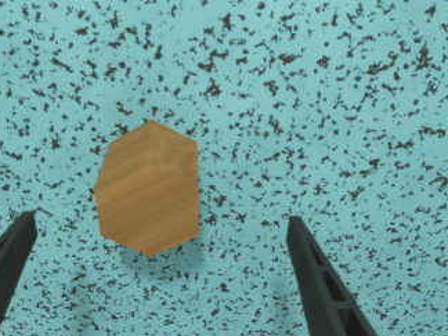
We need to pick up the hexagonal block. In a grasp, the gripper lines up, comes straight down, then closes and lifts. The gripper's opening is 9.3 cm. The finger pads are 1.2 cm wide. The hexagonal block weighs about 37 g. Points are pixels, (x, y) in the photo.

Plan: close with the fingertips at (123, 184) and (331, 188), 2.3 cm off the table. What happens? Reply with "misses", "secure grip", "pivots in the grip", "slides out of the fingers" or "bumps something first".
bumps something first
